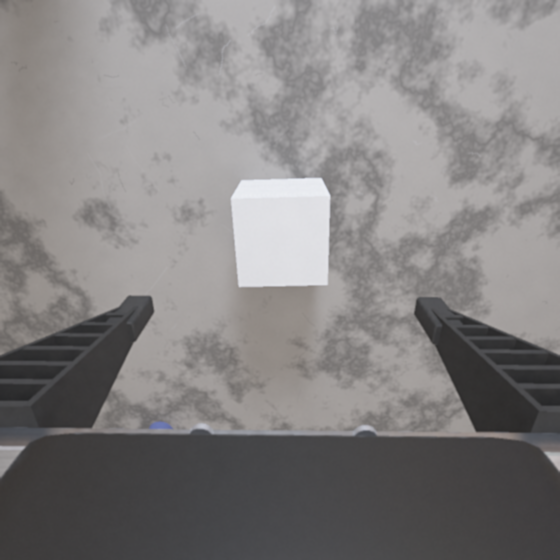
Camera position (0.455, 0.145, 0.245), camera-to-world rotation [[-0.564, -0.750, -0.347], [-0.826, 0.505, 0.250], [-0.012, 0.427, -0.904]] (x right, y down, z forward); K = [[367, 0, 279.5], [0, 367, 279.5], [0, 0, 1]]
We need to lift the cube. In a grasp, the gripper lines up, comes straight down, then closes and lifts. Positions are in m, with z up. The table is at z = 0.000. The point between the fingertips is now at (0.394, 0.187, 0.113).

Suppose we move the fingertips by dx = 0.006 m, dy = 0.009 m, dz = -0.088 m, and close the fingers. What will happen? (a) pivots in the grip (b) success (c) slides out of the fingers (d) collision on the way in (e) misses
b

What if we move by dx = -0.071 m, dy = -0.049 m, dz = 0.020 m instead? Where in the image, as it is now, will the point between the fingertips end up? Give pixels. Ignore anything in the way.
(486, 399)

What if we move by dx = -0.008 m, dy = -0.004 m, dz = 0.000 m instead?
(303, 314)

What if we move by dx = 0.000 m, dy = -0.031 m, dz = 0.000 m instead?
(350, 265)

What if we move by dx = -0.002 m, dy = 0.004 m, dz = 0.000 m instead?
(277, 313)
